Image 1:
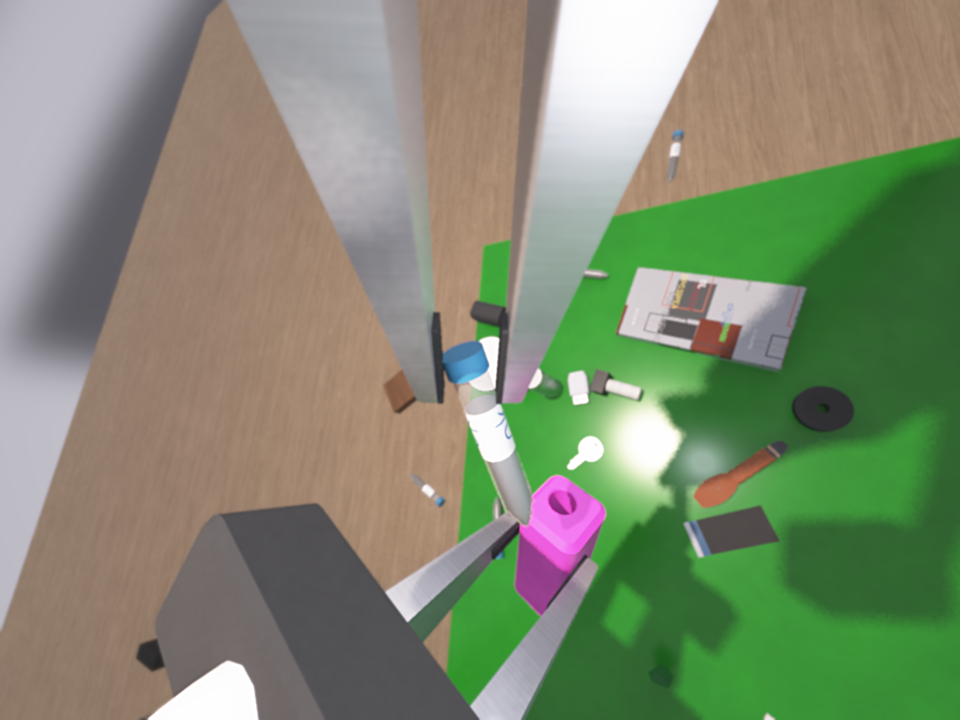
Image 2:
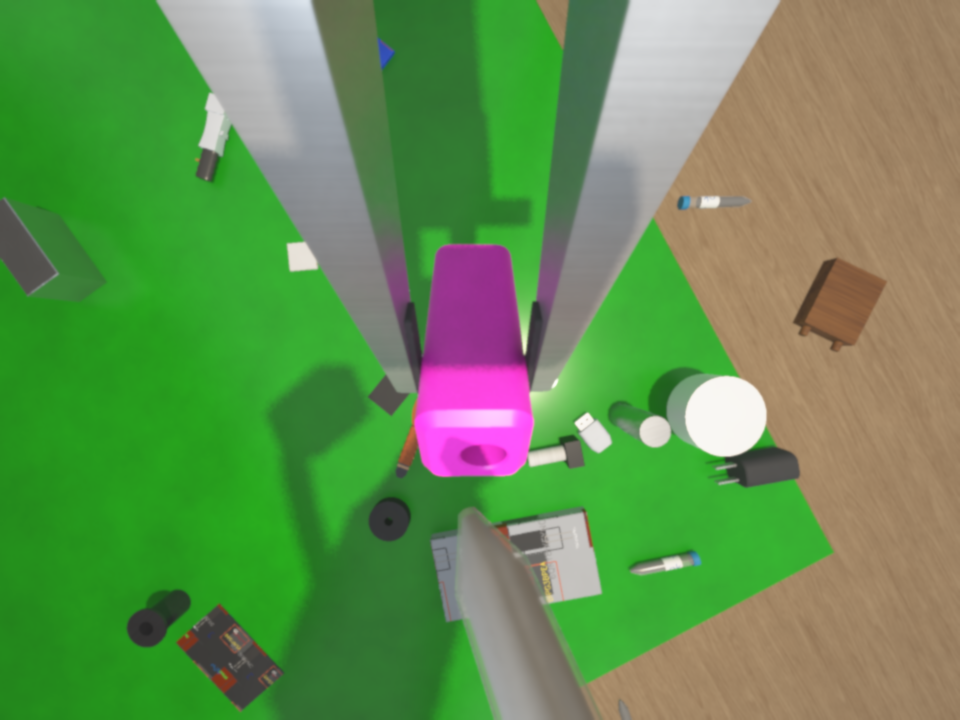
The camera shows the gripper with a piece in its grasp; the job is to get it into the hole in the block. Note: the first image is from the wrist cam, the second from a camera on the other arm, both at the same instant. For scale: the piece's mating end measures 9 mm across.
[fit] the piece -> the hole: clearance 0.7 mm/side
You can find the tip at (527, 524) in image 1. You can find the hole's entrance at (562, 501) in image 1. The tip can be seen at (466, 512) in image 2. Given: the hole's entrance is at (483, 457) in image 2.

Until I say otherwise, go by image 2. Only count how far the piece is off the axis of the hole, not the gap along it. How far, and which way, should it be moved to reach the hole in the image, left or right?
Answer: 2.8 mm right

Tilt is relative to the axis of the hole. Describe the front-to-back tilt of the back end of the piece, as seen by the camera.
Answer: Leaning toward the camera

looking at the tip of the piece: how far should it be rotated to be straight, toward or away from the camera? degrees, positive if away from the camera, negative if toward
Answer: -4°

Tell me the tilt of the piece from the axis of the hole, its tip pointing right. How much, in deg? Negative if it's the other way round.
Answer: -21

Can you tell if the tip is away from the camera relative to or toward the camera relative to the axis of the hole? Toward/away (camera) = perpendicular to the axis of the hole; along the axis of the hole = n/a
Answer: Toward

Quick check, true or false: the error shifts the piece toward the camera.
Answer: True
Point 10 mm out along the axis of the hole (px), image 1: (565, 485)
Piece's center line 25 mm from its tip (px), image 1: (502, 460)
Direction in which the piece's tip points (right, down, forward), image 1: [0.31, 0.87, 0.39]
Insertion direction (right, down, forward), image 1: [0.01, 0.80, 0.60]
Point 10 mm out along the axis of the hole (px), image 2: (484, 501)
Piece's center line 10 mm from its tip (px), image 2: (499, 594)
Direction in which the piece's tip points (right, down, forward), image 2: [-0.38, -0.63, 0.67]
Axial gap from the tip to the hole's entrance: 22.6 mm
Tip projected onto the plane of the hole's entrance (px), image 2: (467, 378)
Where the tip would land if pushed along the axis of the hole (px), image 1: (522, 560)

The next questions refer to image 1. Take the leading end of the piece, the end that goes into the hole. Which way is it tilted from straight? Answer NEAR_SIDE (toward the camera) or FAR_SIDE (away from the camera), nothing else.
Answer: NEAR_SIDE

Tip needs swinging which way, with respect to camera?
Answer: Away from the camera.
